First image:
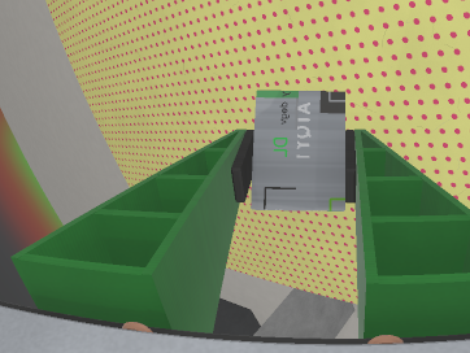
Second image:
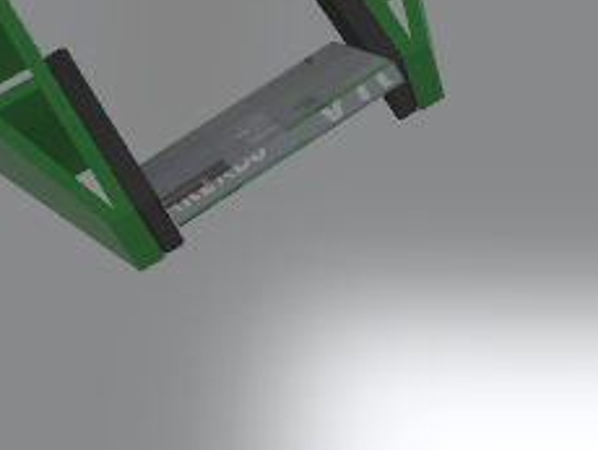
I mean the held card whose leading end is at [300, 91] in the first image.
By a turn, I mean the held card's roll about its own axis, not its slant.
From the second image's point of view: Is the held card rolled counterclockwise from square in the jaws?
yes
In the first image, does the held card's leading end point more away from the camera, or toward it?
away
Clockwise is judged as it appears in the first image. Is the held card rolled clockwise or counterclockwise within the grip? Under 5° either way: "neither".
neither
